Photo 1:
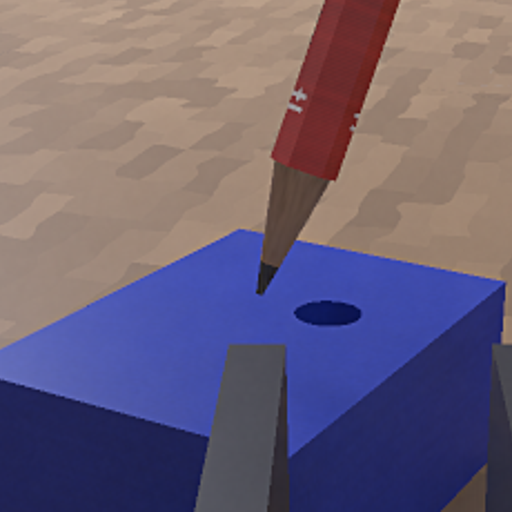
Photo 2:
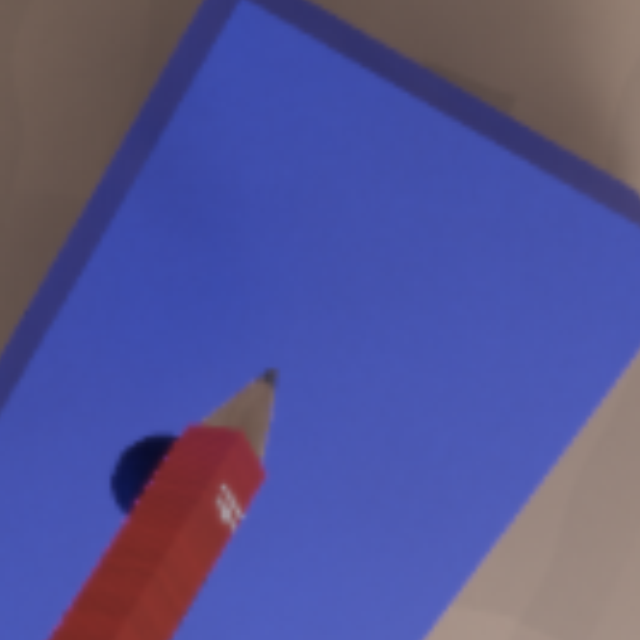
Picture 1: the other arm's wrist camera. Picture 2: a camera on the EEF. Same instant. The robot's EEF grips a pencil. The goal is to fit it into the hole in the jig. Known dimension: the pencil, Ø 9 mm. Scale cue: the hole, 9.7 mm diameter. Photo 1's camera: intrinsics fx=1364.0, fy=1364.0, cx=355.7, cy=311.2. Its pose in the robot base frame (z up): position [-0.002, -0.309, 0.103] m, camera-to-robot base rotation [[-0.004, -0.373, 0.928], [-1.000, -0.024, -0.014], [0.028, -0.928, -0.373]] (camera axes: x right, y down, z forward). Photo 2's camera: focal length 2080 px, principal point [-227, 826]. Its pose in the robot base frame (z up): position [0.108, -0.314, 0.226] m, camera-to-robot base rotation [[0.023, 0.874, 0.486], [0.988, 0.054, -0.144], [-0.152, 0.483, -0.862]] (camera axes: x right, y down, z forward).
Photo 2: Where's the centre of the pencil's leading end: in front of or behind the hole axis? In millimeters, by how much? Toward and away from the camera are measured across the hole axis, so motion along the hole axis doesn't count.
In front, 11.8 mm
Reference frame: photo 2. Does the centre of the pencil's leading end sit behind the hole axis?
No
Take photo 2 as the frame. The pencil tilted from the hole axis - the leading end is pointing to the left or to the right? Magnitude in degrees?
Right, 20.0 degrees
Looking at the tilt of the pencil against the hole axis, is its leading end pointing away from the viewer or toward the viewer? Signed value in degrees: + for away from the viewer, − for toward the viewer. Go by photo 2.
-9.0
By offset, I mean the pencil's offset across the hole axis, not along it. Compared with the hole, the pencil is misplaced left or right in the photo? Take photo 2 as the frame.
Right
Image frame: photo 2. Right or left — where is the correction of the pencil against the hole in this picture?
Left
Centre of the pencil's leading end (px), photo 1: [259, 294]
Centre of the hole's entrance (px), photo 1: [328, 313]
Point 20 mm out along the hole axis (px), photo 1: [331, 177]
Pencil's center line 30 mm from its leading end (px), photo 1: [336, 75]
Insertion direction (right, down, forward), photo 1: [-0.03, 0.93, 0.37]
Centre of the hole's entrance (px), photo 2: [161, 482]
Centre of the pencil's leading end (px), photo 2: [273, 371]
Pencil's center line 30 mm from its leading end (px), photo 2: [166, 546]
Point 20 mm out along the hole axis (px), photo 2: [163, 559]
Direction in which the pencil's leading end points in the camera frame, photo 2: [0.45, -0.61, 0.66]
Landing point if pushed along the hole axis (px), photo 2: [268, 346]
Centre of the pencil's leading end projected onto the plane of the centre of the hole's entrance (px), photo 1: [259, 349]
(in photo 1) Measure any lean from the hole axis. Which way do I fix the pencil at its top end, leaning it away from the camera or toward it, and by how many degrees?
Toward the camera, 11.7°
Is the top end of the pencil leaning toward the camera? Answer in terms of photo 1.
No
